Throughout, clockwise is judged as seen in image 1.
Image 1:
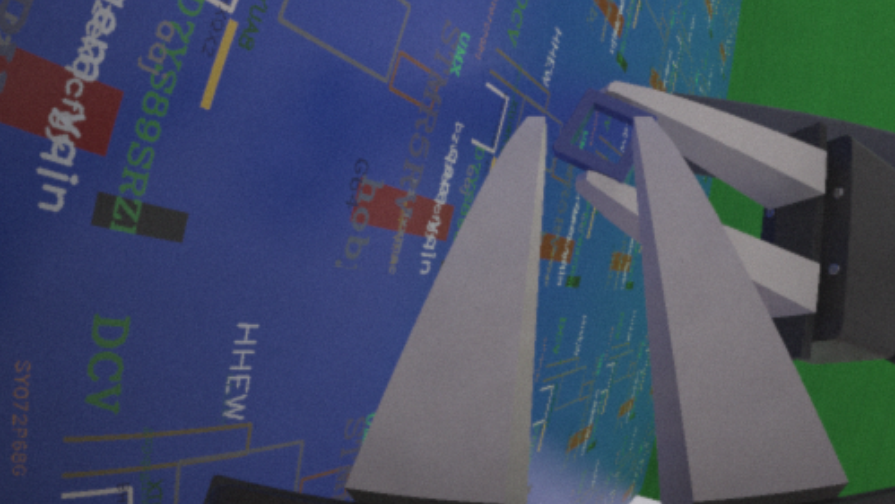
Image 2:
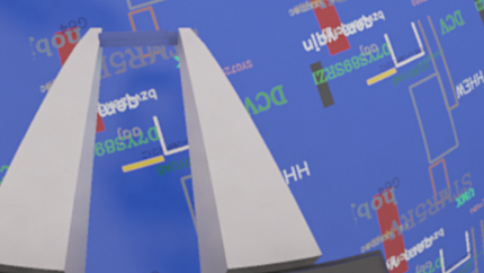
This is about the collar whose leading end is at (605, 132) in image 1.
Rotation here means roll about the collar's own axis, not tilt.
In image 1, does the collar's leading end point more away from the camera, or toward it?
toward

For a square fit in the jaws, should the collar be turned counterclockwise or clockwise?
counterclockwise
